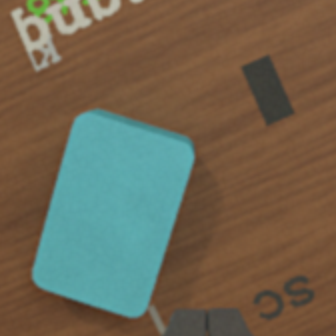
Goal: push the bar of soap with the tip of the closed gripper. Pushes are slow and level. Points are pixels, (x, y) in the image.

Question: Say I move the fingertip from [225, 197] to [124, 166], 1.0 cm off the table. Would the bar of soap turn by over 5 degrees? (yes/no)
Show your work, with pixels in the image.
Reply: In the image, it goes mostly left.
The center of mass is at [113, 212].
The push's line passes above the center of mass.
Pushing left, above the center of mass, turns it counterclockwise.
Answer: yes
